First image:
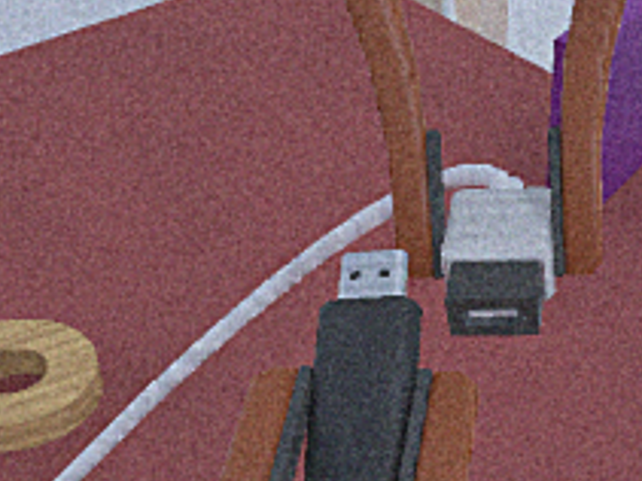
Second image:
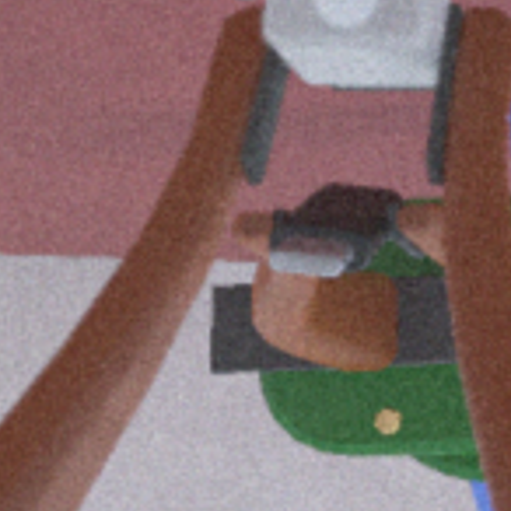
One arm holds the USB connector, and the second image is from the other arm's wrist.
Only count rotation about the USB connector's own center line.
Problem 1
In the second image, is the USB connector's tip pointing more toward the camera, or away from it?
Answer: toward
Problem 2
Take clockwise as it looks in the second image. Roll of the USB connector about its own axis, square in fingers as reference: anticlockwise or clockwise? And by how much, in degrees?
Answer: 9° clockwise
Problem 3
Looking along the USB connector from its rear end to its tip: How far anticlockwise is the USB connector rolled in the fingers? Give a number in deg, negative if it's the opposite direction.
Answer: 9
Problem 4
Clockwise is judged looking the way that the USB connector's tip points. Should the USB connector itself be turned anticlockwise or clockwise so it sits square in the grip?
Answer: clockwise
